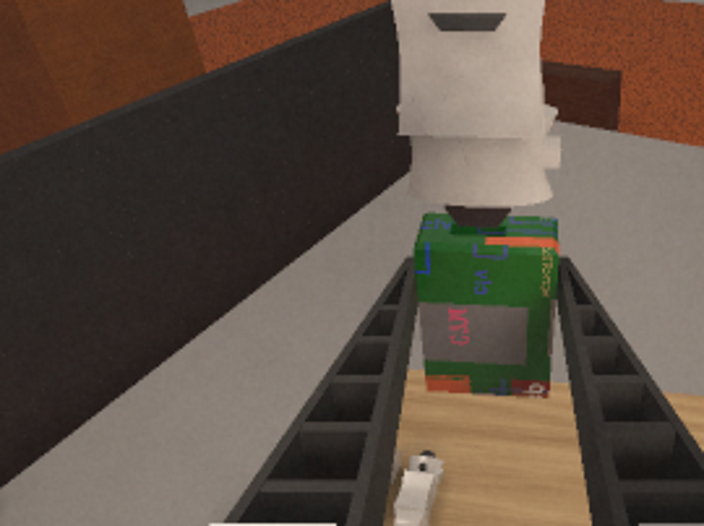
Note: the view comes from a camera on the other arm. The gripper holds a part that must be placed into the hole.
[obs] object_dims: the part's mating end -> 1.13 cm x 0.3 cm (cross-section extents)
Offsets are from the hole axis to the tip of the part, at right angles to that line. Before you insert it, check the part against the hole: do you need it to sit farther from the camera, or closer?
Farther
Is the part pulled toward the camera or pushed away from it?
pulled
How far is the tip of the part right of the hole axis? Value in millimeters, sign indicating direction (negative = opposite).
0.0
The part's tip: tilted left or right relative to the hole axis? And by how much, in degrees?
0°
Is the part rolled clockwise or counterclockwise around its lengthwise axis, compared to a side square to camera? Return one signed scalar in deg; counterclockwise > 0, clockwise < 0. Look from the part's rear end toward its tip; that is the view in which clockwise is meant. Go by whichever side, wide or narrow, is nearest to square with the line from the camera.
-6
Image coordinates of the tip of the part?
(478, 224)
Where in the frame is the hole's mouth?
(478, 229)
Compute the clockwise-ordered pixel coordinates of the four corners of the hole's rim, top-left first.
(453, 222), (505, 224), (504, 235), (450, 233)
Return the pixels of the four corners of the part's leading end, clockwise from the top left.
(459, 220), (498, 222), (497, 228), (458, 226)
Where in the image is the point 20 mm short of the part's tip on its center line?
(476, 120)
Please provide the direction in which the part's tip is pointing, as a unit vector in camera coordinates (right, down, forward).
[0.01, 0.85, 0.53]
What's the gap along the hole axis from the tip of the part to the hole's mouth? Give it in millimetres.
24.1 mm
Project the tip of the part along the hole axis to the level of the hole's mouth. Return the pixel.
(480, 323)
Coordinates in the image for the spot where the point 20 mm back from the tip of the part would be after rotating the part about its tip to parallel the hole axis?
(476, 120)
